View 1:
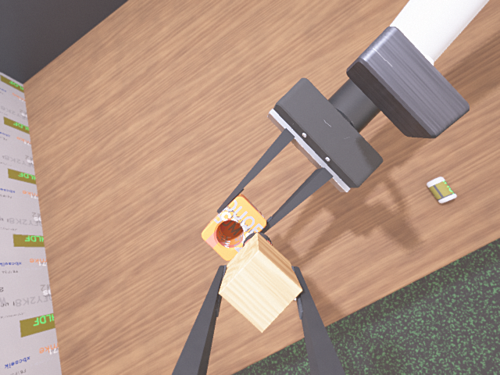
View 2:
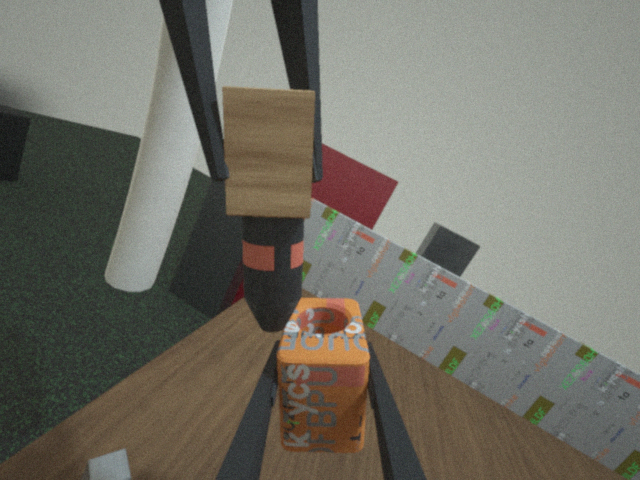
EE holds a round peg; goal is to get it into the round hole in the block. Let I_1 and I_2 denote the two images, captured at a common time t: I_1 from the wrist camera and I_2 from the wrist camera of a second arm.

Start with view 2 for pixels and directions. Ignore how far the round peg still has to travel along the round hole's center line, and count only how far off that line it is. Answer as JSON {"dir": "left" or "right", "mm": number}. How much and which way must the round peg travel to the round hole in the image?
{"dir": "right", "mm": 25.5}
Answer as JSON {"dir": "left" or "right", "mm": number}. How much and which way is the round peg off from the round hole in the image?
{"dir": "left", "mm": 25.5}
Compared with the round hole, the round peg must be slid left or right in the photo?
Right
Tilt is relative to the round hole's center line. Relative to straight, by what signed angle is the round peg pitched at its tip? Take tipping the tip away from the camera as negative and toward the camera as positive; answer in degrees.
+2°
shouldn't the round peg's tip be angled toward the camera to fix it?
no
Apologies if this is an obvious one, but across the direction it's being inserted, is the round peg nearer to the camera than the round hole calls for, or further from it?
nearer
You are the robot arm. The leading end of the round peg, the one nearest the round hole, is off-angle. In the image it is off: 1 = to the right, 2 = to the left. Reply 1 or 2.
2
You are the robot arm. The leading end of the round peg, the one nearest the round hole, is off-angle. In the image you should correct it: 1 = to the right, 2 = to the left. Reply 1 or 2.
1
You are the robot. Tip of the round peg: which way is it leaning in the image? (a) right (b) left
b
